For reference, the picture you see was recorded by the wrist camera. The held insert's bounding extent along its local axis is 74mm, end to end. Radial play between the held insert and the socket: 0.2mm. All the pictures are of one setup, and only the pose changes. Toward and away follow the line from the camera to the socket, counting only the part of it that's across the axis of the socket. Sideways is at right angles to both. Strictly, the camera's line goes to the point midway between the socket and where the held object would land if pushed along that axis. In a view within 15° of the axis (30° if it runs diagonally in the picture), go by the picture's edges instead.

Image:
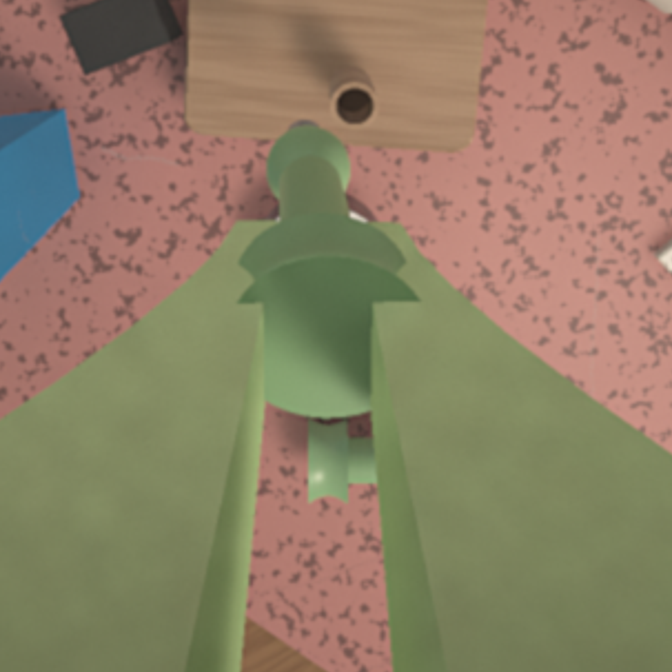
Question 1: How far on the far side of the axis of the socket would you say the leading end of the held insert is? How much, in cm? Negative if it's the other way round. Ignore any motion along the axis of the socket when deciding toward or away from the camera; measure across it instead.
+0.43
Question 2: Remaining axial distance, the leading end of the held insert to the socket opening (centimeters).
Can't tell exactly from nearly end-on: about 0.00 to 0.90 cm. A look from the side would settle it.

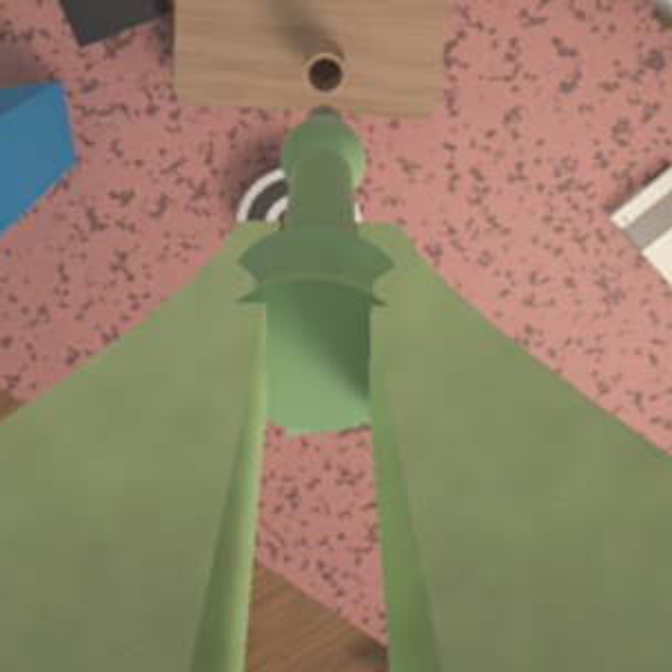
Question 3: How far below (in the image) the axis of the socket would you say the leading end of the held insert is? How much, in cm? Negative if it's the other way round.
+0.51
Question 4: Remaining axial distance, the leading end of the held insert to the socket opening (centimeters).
Can't tell exactly from nearly end-on: about 0.70 to 2.50 cm. A look from the side would settle it.

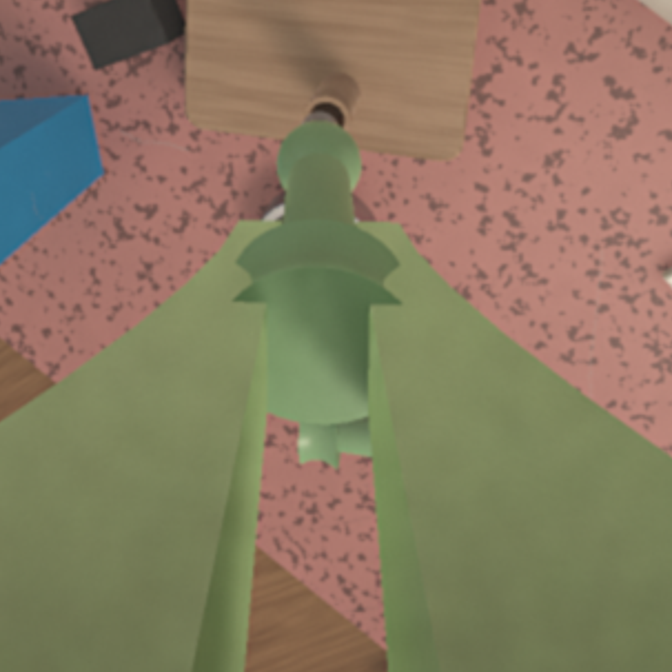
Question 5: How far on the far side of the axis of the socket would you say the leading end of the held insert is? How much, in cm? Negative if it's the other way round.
-0.15
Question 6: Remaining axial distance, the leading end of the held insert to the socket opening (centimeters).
1.00 cm

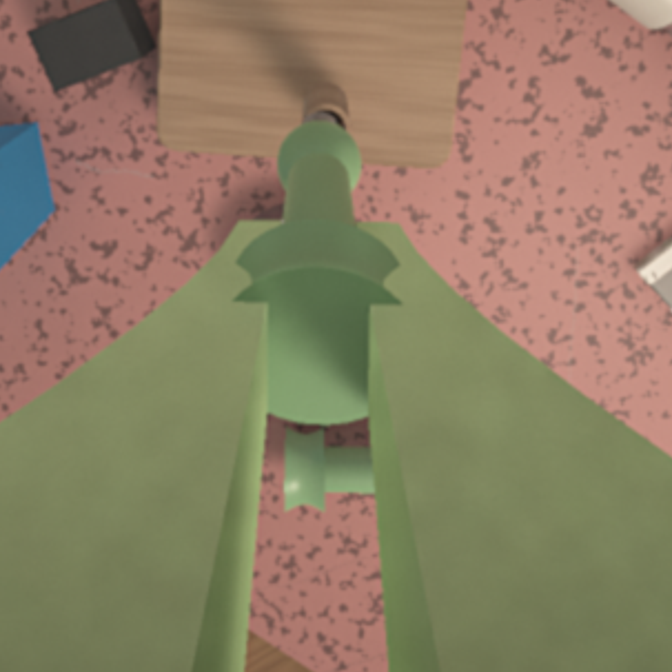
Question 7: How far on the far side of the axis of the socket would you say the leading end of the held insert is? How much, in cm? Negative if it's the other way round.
-0.11
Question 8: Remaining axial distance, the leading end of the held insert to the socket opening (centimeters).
0.35 cm

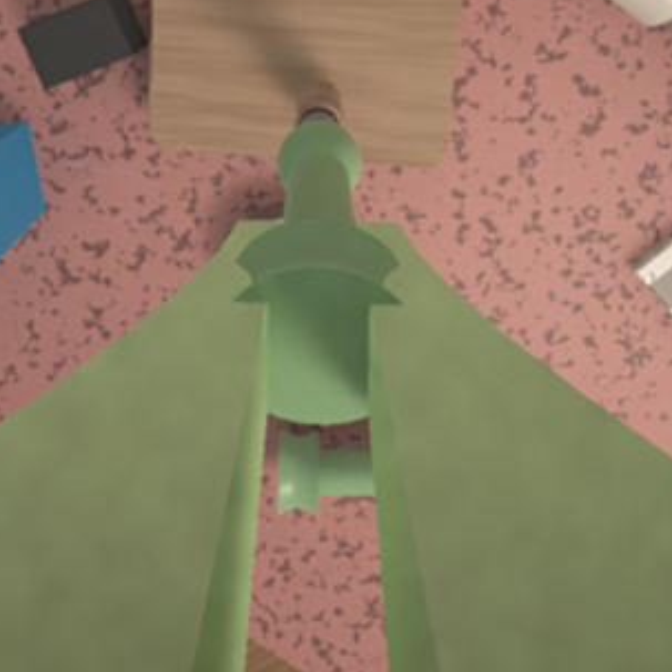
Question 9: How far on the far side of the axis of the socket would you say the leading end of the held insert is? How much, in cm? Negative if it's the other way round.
0.00
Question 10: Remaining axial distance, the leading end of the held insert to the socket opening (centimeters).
0.15 cm

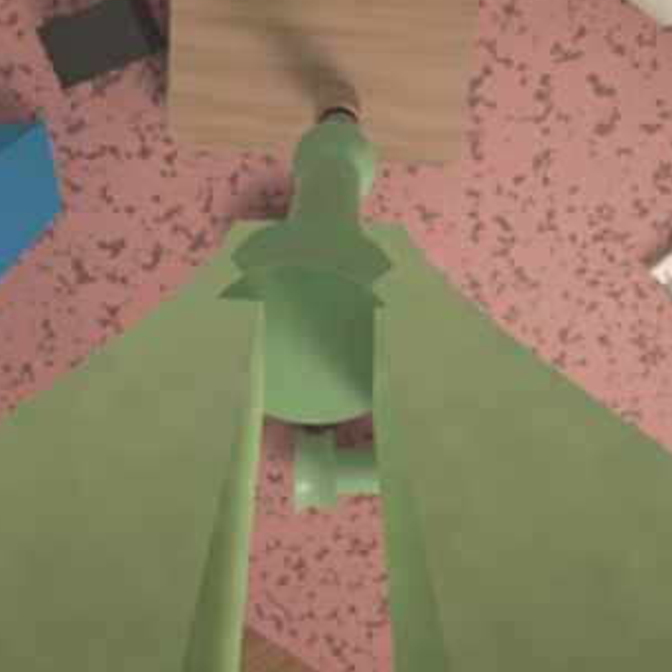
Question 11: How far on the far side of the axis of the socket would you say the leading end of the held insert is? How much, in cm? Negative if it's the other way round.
0.00
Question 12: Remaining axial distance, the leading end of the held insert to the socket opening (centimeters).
0.25 cm

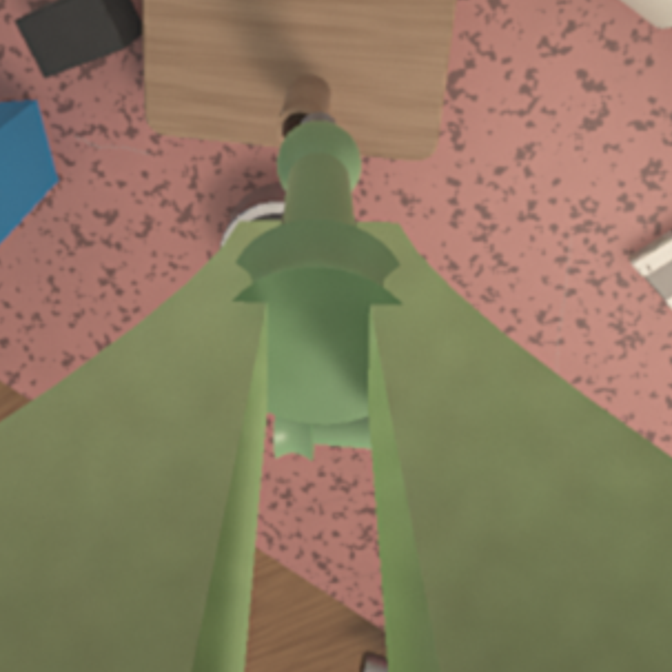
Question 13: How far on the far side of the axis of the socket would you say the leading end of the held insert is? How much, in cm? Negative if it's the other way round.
-0.22
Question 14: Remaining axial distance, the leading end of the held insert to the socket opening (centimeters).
0.15 cm

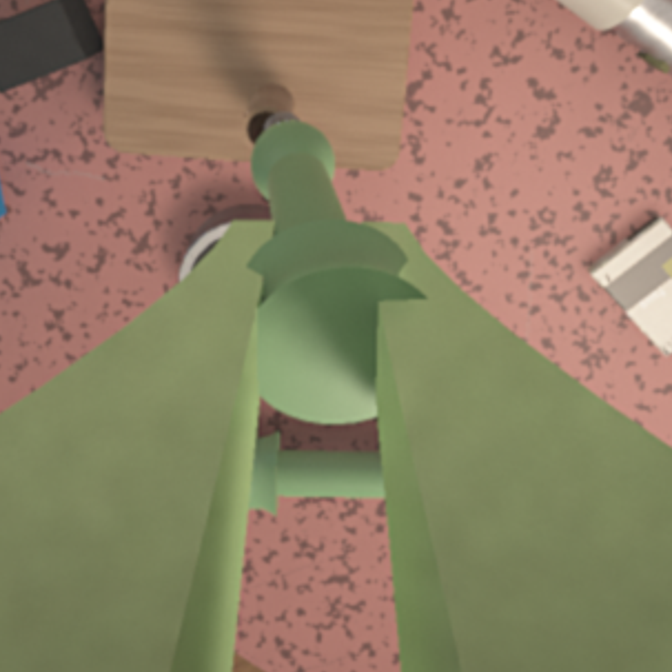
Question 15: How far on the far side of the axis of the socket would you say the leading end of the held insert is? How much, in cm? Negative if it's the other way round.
-0.21
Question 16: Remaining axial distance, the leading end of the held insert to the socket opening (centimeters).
0.25 cm
